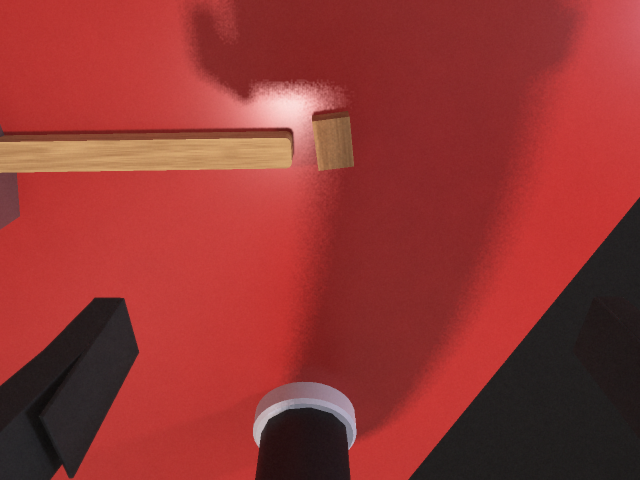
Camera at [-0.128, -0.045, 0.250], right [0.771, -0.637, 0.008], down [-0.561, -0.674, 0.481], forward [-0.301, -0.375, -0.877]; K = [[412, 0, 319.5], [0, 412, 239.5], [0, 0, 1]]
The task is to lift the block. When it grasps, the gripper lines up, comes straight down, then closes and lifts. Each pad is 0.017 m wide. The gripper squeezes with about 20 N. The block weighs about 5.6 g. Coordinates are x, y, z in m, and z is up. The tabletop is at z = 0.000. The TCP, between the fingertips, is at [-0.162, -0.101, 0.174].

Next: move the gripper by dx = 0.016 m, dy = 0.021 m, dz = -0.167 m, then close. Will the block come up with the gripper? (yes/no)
no
